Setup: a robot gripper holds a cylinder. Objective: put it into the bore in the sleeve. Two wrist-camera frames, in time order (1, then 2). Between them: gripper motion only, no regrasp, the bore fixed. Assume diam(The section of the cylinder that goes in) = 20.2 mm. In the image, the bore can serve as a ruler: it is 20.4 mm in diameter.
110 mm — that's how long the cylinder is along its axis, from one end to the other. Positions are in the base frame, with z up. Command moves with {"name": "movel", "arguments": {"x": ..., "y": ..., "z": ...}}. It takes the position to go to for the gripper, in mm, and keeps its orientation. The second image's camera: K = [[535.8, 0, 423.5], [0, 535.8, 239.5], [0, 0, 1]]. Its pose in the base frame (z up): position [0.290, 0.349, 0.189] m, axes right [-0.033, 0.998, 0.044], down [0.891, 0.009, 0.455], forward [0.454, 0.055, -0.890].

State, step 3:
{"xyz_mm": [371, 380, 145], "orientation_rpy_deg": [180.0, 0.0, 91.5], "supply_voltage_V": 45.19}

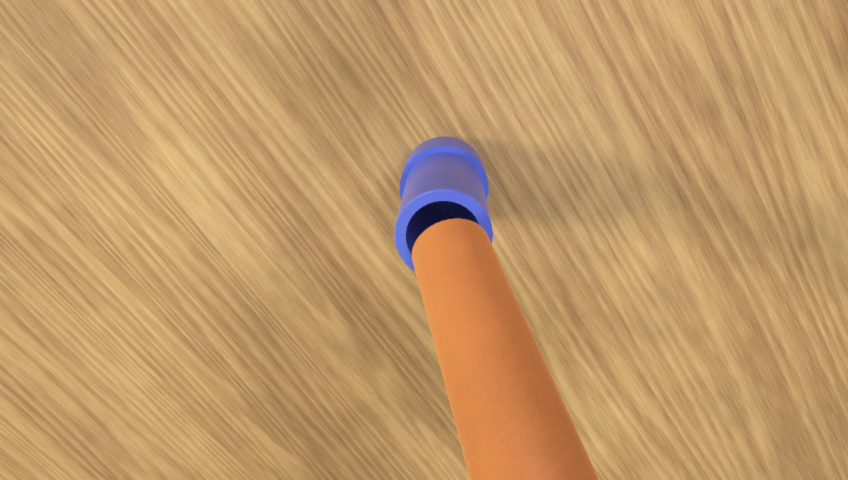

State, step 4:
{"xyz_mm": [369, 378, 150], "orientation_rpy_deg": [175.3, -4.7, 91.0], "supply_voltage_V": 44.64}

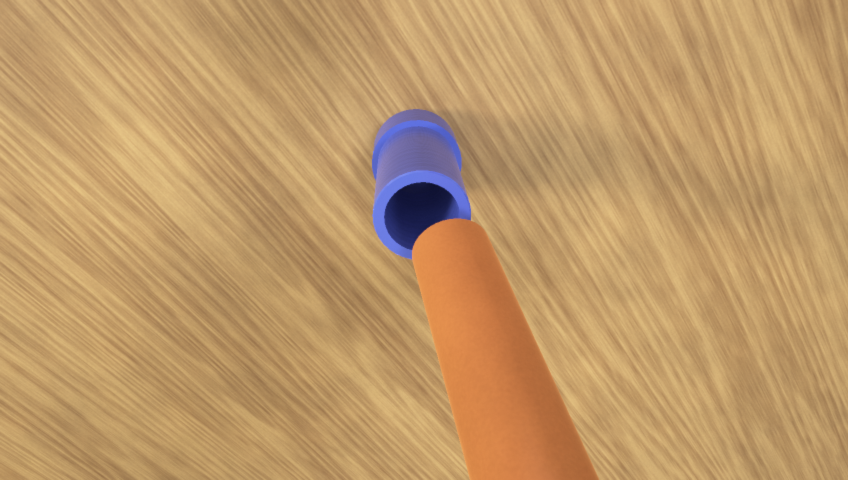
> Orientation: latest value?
[175.3, -4.7, 91.0]
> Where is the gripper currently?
[369, 378, 150]
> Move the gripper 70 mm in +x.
{"name": "movel", "arguments": {"x": 439, "y": 378, "z": 150}}
